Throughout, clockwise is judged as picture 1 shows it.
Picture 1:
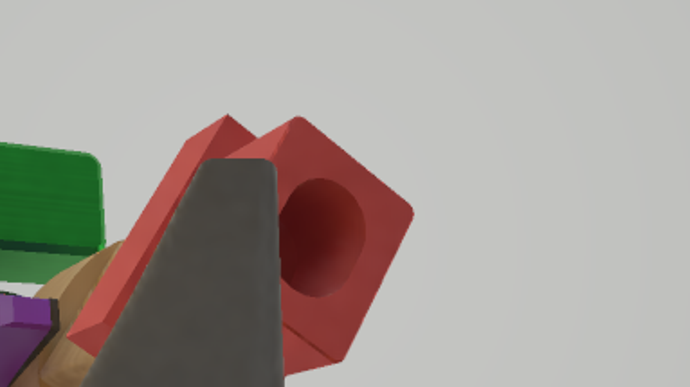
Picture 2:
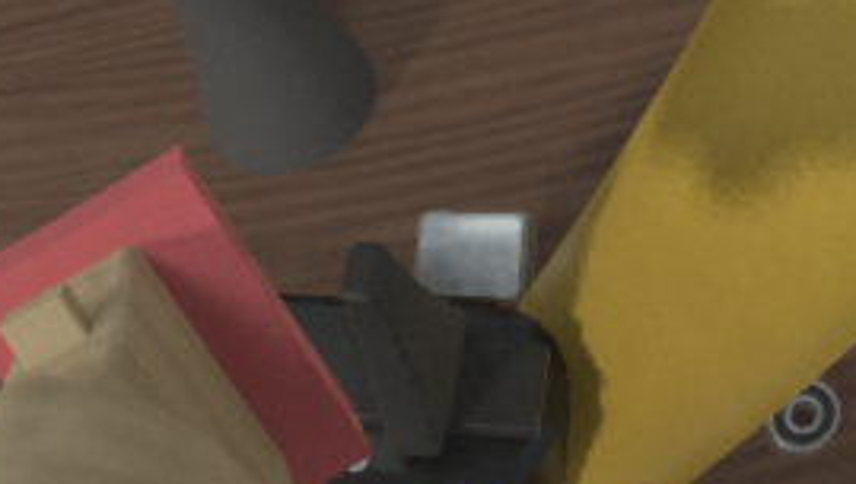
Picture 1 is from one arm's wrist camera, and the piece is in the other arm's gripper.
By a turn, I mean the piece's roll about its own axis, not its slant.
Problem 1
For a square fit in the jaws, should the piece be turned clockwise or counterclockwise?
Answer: Counterclockwise
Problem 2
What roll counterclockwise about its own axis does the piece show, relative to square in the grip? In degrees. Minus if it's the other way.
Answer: -30
